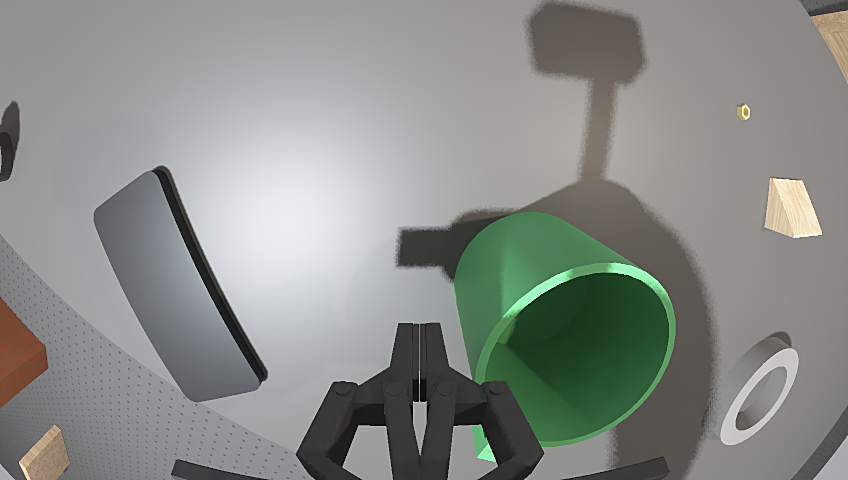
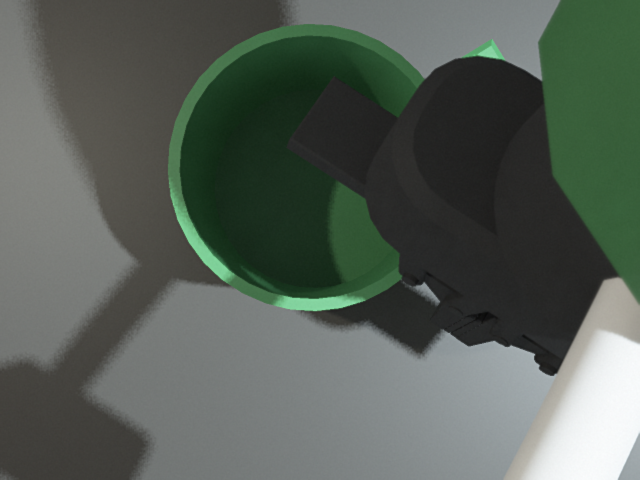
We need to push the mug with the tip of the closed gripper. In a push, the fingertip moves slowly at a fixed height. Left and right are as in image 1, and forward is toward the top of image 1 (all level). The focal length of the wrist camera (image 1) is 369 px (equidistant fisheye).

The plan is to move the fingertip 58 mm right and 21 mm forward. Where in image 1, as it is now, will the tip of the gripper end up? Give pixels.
[579, 279]

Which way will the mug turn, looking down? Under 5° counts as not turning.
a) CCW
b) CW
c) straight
b

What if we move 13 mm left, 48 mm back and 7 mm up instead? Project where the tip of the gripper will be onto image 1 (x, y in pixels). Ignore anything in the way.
[388, 442]

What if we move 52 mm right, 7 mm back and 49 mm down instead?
[523, 296]

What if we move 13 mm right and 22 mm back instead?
[454, 383]

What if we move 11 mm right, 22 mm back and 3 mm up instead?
[448, 389]
